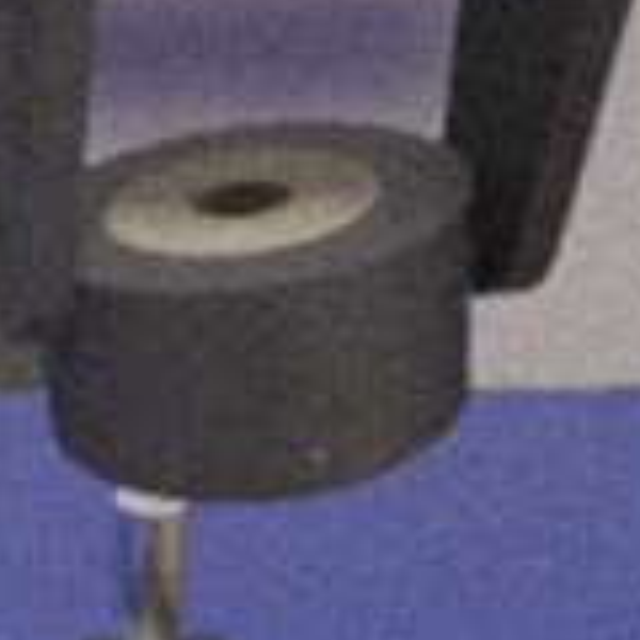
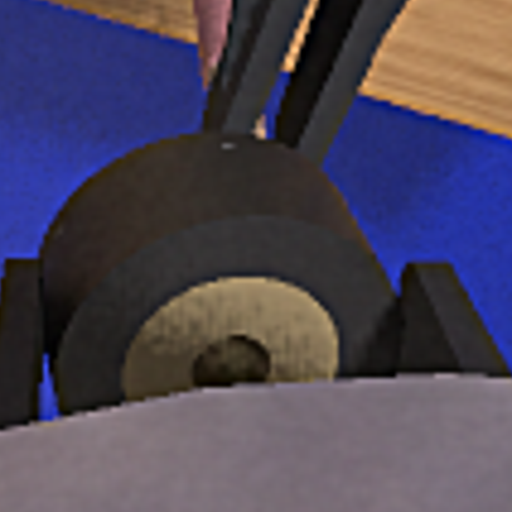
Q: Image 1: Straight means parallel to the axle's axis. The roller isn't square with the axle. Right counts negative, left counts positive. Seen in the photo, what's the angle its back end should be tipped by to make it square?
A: -7.7°

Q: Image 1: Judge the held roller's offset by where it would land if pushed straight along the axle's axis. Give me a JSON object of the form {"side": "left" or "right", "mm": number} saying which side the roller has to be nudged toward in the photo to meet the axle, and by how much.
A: {"side": "left", "mm": 7.1}

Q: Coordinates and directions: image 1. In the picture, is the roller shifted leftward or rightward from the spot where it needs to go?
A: It's shifted rightward.

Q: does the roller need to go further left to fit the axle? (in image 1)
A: yes

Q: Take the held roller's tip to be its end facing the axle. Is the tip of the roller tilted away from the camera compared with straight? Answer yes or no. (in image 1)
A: yes

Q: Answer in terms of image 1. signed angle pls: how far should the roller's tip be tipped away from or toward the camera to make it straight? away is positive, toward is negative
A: -4.7°

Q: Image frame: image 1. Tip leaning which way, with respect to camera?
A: Away from the camera.
